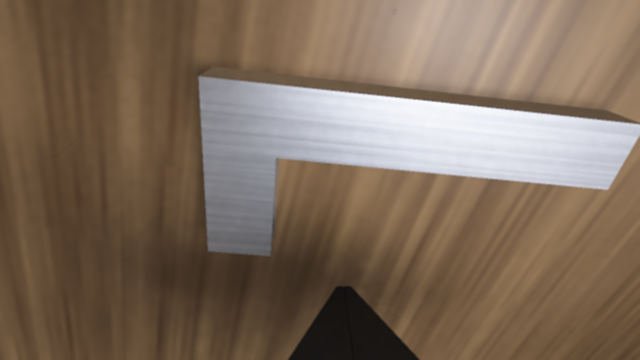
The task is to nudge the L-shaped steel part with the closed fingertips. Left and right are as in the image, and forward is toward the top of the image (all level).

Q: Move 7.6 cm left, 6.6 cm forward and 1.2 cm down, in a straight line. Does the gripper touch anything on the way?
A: Yes

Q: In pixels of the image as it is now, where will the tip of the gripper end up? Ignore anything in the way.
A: (76, 87)

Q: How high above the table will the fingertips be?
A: -0.4 cm
